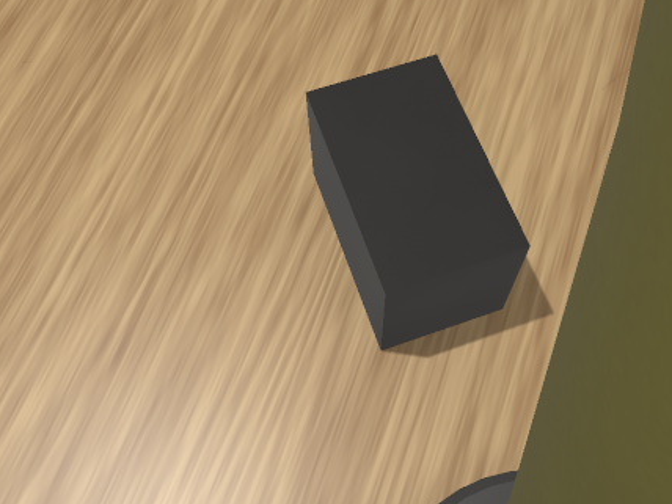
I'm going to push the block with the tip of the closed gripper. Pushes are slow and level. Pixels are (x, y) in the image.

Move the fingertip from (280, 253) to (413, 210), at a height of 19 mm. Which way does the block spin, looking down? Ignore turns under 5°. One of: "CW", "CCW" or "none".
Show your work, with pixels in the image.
In the image, it goes mostly right.
The center of mass is at (408, 205). Projected to the push's height, it's at (407, 212).
The push's line passes through the center of mass.
Pushing right, through the center of mass, slides it with almost no turn.
Answer: none
